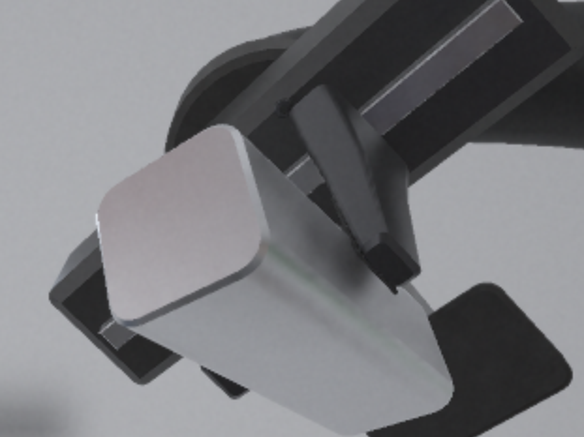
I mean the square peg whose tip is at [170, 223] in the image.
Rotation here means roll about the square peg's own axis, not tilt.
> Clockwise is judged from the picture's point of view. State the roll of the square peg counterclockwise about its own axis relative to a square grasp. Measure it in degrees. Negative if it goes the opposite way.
-14
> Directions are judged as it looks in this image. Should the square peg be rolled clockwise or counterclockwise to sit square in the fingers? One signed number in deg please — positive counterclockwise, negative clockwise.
14
